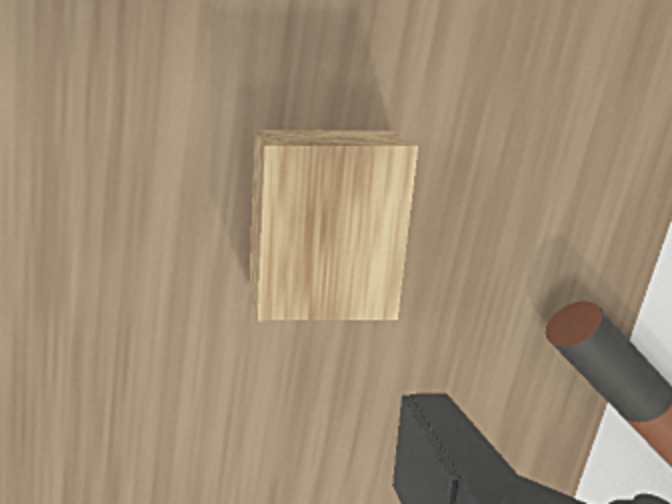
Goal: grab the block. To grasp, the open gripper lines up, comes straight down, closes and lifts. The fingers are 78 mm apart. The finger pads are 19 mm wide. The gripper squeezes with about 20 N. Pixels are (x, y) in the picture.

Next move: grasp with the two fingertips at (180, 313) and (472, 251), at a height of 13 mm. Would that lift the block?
Yes
